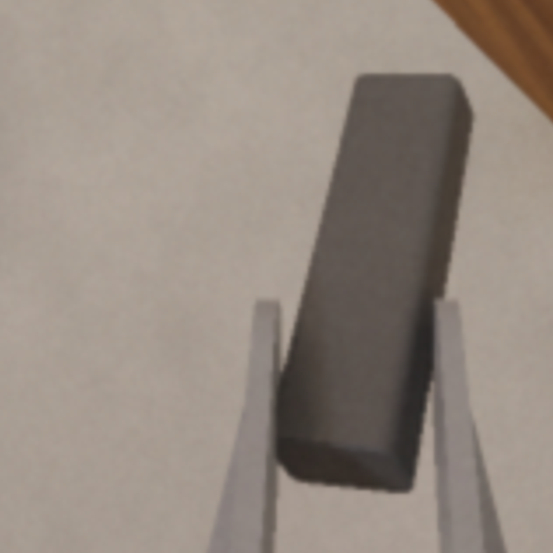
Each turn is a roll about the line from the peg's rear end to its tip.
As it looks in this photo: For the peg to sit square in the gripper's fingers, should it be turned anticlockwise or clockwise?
Clockwise
